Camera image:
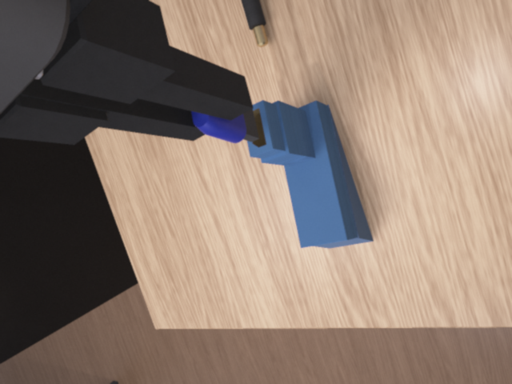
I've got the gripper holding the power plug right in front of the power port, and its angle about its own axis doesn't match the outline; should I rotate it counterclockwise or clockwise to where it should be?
Rotate it 4° clockwise.

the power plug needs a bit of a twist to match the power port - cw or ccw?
cw

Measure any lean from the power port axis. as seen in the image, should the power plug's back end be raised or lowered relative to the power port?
it should be lowered.

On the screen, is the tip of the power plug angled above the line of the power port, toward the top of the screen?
No

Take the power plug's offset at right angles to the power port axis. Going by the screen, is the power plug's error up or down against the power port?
The error is up on the screen.

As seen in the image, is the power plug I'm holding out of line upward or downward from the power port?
upward
